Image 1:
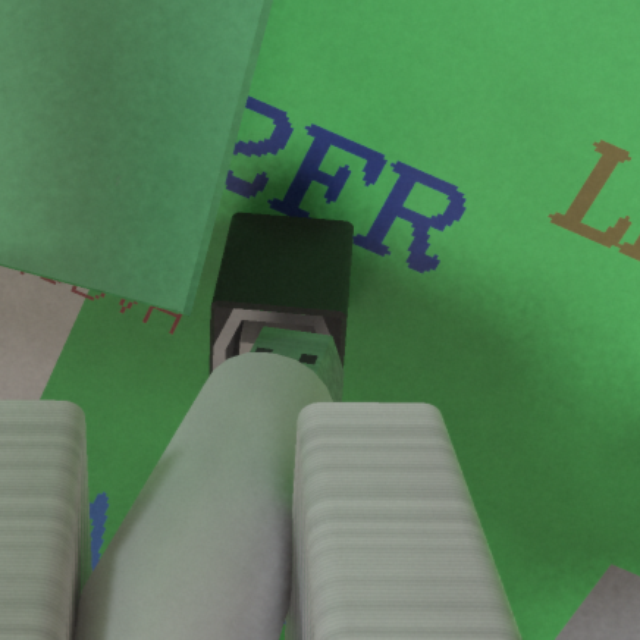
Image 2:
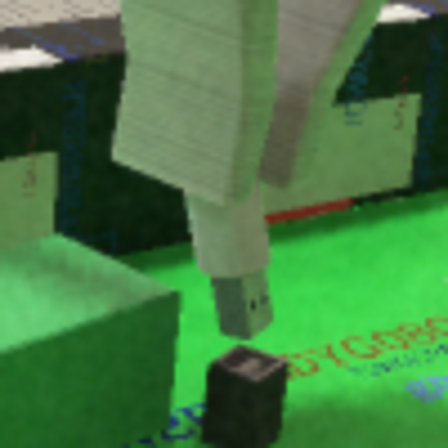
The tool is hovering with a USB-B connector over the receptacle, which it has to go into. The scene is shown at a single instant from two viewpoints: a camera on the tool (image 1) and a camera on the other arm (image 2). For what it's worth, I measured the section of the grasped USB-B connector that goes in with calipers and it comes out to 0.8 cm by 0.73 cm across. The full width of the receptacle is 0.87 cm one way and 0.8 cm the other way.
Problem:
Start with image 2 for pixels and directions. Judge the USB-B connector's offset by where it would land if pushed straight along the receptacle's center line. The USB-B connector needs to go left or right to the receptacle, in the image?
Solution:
Right
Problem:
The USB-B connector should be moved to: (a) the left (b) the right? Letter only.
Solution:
b
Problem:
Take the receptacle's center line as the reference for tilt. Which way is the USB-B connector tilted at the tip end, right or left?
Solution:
Right
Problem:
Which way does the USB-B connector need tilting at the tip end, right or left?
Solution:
Left
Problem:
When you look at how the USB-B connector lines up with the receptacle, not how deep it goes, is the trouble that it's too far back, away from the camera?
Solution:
Yes
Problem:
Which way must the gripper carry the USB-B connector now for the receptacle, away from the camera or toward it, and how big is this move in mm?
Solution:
Toward the camera, 2.8 mm.
